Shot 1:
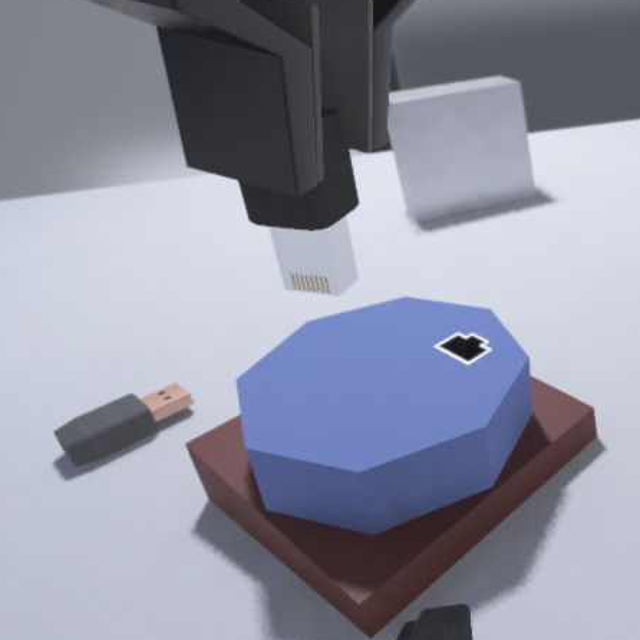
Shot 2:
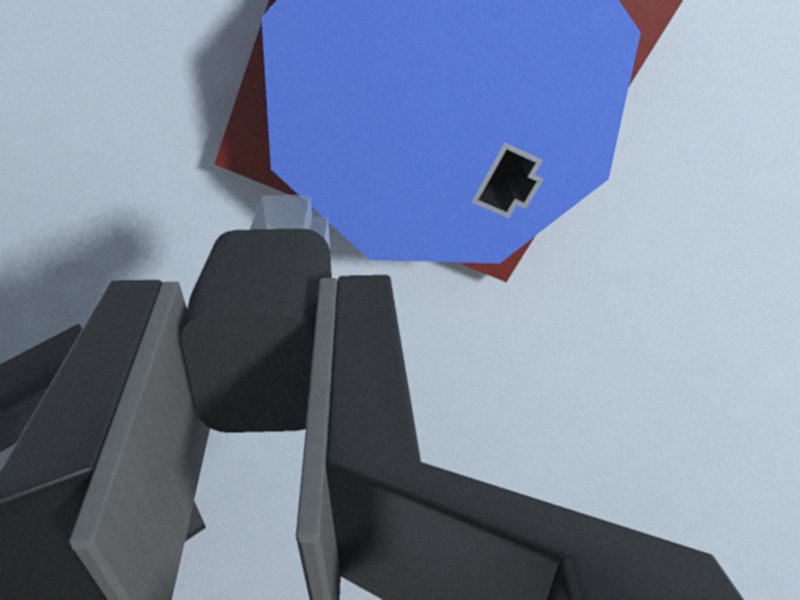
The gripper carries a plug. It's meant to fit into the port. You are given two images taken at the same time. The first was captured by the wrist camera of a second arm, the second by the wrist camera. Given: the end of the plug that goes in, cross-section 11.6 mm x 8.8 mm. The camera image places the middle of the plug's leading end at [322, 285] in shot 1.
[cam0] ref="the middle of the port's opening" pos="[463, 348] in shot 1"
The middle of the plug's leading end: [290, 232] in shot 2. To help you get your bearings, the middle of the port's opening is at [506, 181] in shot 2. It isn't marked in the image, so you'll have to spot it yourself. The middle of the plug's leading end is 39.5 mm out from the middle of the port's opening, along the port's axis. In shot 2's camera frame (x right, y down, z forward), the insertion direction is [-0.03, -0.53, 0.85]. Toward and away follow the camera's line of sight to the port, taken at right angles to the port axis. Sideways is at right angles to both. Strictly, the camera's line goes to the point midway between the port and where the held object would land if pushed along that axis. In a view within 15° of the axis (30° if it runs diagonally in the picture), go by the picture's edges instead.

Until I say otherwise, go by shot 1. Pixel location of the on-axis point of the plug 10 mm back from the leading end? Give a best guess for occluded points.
[311, 238]
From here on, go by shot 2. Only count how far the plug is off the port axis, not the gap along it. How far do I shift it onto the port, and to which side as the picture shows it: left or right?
37 mm to the right
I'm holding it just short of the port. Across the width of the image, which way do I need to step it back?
To the right.
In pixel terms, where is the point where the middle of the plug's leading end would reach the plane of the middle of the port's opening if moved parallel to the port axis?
[313, 142]
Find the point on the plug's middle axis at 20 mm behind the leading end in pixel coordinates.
[271, 307]
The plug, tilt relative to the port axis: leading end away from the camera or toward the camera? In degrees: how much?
0.0°
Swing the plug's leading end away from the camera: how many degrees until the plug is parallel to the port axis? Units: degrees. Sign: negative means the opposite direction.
0.0
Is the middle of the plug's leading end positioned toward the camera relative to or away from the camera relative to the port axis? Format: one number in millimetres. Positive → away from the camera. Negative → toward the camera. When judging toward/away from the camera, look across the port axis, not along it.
-13
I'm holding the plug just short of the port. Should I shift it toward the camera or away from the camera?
I should shift it away from the camera.
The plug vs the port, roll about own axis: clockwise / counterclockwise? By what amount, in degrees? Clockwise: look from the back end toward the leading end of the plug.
counterclockwise, 25.5°
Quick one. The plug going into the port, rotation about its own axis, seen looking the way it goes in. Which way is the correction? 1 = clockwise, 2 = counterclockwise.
1
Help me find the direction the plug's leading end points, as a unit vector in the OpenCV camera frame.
[-0.03, -0.53, 0.85]
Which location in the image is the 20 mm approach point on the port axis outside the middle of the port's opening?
[525, 224]
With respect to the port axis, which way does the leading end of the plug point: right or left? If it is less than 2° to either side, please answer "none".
none
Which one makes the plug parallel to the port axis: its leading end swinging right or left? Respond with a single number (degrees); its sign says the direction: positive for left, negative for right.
0.0
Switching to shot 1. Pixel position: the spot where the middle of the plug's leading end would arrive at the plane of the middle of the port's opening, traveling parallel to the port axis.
[358, 439]
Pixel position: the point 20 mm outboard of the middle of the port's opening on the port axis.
[455, 283]
